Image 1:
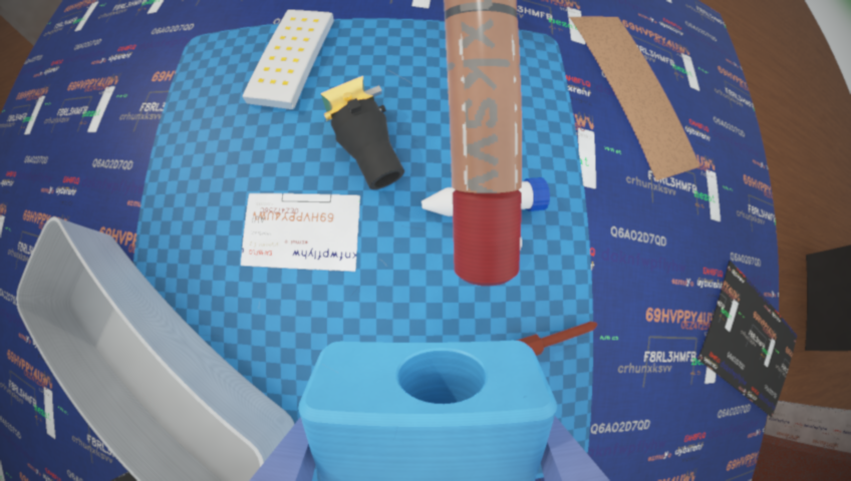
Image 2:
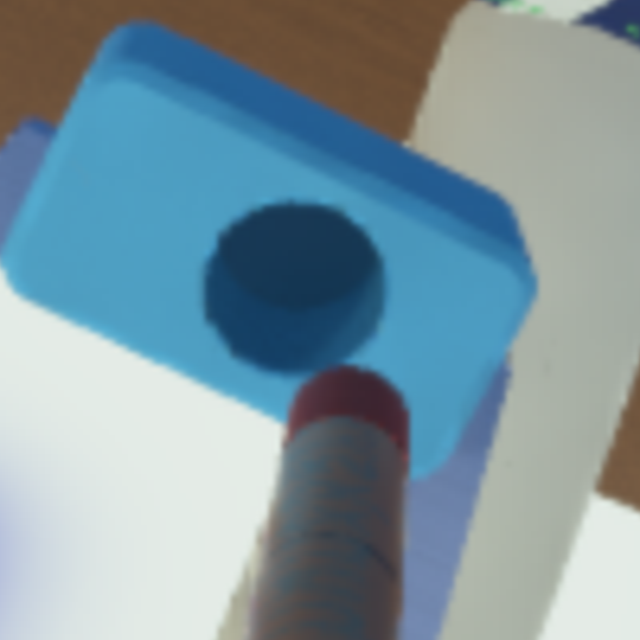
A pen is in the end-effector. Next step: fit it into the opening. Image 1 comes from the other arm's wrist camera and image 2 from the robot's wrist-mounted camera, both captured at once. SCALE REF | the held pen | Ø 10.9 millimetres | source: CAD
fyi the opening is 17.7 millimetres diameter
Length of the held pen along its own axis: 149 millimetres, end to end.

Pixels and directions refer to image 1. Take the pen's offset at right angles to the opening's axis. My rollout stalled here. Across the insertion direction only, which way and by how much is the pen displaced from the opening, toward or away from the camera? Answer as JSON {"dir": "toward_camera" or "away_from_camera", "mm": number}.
{"dir": "toward_camera", "mm": 2.1}
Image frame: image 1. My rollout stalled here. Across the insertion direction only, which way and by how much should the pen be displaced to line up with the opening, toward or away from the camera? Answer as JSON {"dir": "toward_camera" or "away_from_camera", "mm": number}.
{"dir": "away_from_camera", "mm": 2.1}
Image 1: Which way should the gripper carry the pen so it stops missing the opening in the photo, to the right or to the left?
It should carry it to the left.
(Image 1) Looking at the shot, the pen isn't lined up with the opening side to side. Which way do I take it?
Left
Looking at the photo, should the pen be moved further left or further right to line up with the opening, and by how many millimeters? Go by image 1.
Further left, 7.3 mm
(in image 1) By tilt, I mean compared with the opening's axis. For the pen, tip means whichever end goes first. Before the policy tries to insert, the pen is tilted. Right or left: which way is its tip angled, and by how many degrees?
Right, 2 degrees
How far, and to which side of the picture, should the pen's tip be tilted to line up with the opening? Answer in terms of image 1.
2° to the left
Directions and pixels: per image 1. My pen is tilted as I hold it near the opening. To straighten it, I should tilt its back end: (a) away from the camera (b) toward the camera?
a
